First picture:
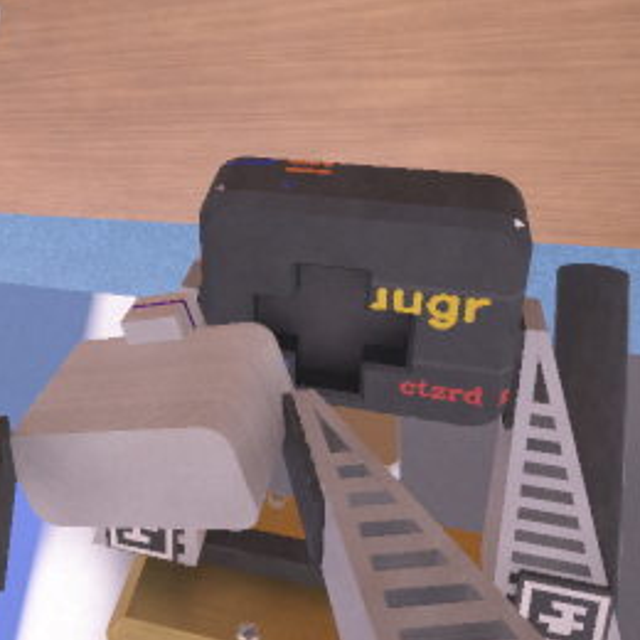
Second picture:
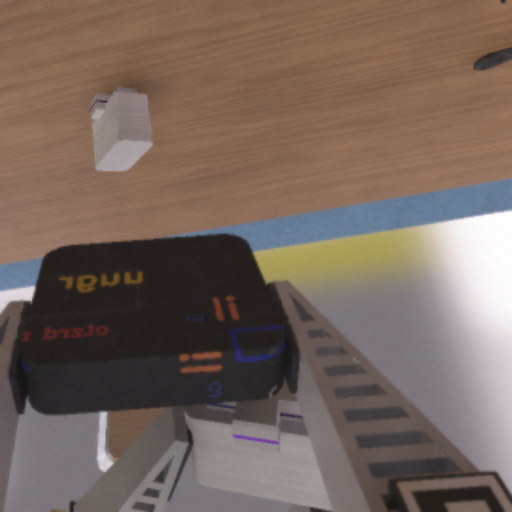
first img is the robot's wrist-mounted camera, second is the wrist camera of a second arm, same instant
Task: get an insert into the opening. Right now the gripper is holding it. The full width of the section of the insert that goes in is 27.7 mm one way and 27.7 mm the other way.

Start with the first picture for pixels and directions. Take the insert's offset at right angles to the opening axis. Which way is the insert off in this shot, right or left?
It's off to the left.
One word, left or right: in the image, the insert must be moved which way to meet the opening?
right
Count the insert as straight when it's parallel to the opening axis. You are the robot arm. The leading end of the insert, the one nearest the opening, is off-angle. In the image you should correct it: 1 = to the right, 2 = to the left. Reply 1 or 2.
2
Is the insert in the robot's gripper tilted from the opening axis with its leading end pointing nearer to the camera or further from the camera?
further
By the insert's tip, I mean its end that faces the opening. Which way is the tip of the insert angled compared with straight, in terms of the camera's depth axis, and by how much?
Away from the camera, 1.6°
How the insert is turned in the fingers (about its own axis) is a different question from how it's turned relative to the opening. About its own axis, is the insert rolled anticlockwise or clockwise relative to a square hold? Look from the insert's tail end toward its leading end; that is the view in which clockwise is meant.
anticlockwise
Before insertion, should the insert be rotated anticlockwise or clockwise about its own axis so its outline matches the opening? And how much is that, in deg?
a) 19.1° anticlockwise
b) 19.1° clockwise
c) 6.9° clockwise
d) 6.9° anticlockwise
b
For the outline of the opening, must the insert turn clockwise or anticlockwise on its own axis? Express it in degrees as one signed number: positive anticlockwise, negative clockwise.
-19.1
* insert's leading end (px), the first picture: (191, 353)
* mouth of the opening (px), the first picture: (328, 334)
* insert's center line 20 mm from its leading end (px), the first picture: (152, 426)
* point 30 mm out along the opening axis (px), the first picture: (309, 450)
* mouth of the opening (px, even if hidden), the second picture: (169, 350)
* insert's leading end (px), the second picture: (259, 380)
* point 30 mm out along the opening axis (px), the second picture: (174, 441)
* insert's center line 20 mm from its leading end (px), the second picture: (264, 434)
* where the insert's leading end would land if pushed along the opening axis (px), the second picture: (259, 337)
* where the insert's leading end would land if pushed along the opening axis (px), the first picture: (208, 308)
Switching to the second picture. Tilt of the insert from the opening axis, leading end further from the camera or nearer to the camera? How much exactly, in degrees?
3.2° nearer
